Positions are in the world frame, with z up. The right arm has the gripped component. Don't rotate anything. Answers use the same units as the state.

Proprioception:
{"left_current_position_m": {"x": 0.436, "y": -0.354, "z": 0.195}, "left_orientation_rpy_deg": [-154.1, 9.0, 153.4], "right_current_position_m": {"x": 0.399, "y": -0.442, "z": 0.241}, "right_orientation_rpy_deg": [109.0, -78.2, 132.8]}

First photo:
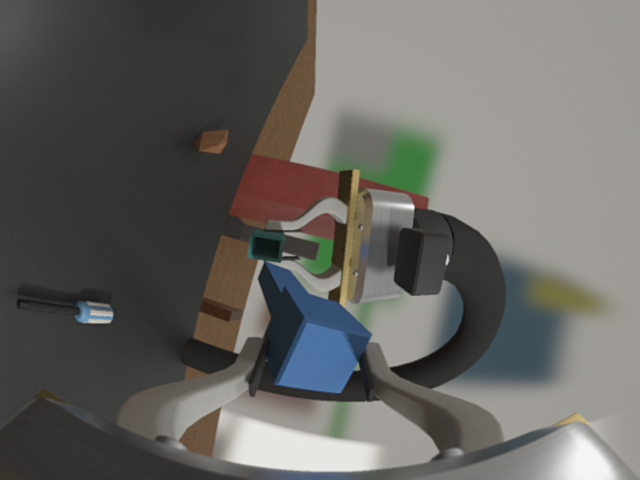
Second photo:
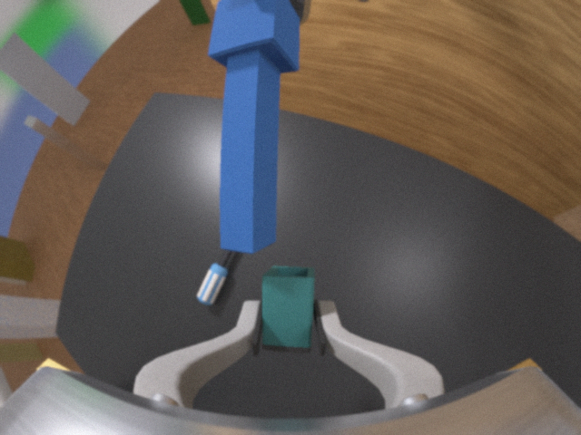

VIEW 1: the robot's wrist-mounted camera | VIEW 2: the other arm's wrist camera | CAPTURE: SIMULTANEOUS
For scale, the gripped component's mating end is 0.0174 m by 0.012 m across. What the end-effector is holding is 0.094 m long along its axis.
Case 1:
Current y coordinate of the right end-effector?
-0.442
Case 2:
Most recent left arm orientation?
[-154.1, 9.0, 153.4]
